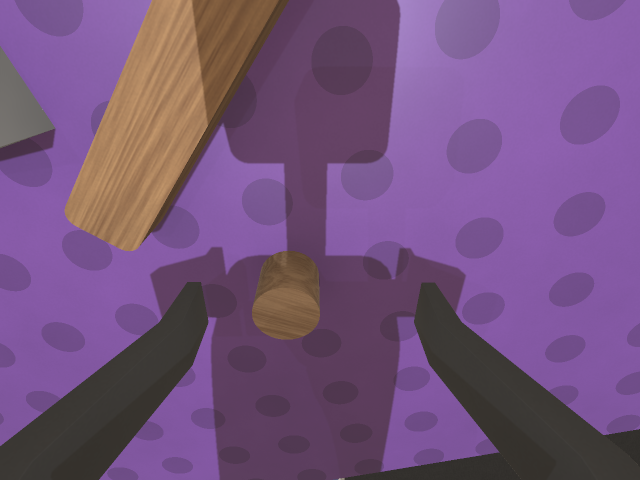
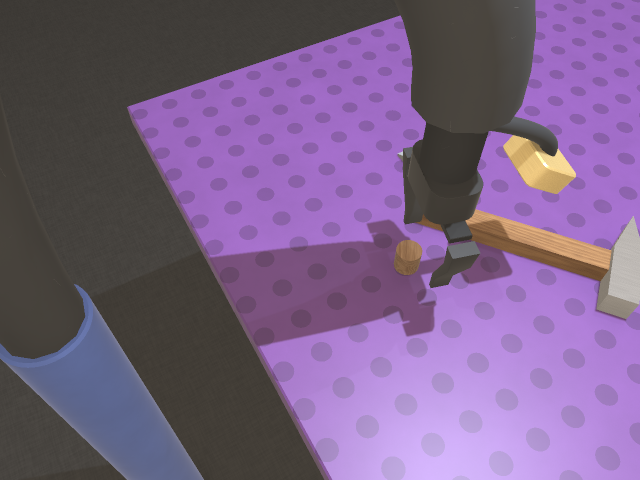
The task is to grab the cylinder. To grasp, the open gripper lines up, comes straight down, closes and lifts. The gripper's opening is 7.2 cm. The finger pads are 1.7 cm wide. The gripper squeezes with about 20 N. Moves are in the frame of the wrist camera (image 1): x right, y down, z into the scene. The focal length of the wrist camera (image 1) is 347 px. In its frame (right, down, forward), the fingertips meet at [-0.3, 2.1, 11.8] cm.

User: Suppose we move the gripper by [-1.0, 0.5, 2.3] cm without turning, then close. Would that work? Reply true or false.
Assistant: true

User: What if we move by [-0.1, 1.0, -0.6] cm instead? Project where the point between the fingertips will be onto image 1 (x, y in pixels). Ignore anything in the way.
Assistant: [309, 337]
